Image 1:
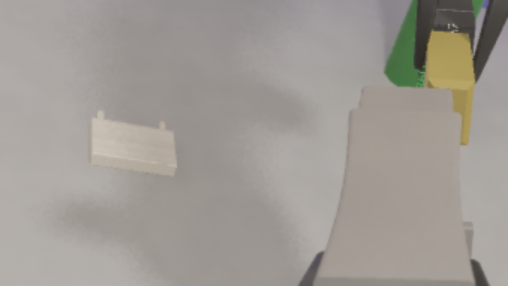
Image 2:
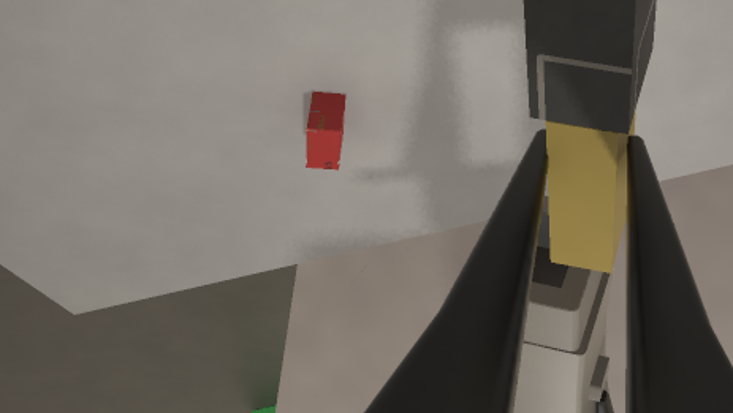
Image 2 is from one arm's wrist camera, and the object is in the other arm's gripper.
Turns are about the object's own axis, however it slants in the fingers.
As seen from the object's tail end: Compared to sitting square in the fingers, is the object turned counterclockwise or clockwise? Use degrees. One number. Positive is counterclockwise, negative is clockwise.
1.9
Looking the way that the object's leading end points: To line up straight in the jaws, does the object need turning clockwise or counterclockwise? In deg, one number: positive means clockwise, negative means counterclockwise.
1.9
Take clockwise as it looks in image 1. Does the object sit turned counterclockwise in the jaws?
yes
